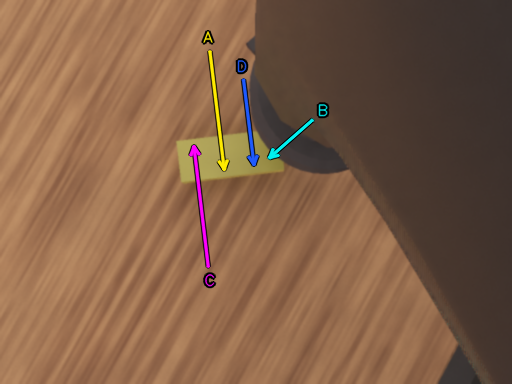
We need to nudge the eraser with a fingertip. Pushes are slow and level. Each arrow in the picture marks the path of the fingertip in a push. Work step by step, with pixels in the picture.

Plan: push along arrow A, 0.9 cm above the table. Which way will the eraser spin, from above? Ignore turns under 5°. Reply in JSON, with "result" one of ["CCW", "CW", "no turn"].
Center of mass: [230, 156]
Path: [209, 51] to [224, 169]
Looking along the push, its line passes 0.5 cm right of the center of mass.
Pushing on the right turns it counterclockwise.
Answer: {"result": "CCW"}
